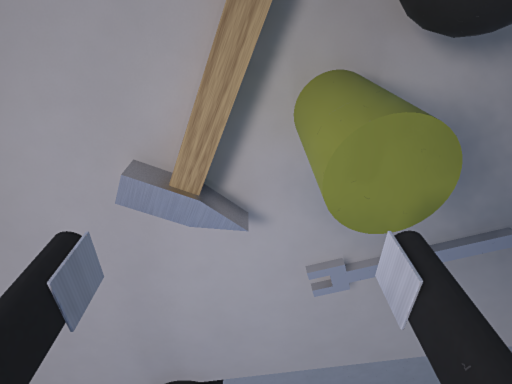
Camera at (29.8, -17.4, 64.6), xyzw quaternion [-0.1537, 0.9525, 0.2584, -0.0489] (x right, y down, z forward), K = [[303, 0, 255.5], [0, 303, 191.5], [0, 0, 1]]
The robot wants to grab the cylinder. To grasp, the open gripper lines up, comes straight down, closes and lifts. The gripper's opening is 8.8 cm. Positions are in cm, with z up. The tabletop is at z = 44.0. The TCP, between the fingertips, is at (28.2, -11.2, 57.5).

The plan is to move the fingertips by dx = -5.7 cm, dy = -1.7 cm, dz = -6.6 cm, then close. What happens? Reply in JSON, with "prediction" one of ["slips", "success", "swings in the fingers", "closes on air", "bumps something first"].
{"prediction": "success"}
